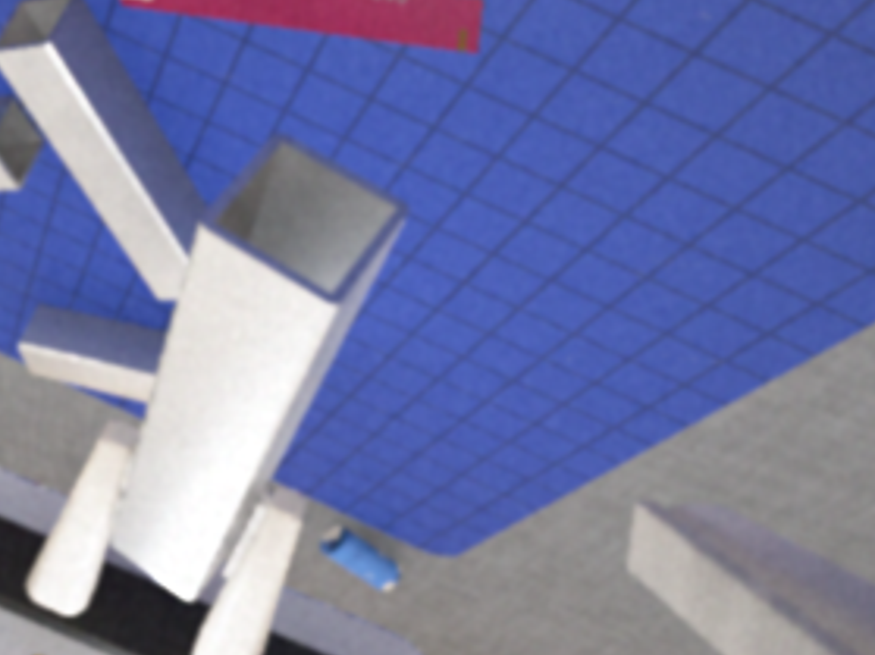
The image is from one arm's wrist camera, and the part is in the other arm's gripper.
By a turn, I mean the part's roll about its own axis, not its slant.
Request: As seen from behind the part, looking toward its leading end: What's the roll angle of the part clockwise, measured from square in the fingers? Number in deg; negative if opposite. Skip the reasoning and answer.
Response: -13
